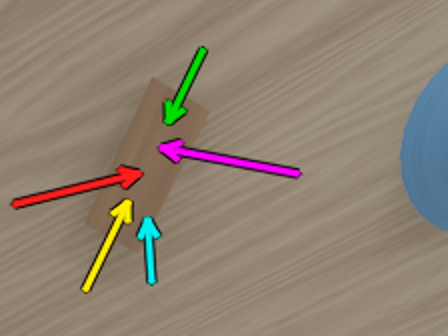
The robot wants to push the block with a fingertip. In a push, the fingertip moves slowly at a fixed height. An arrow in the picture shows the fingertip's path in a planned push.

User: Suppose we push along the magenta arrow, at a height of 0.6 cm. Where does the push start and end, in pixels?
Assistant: From (297, 173) to (162, 148)

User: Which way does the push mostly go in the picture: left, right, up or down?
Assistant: left

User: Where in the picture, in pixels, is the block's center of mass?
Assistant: (144, 169)

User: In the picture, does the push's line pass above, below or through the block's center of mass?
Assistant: Above it

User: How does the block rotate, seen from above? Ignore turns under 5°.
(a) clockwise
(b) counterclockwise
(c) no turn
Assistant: b
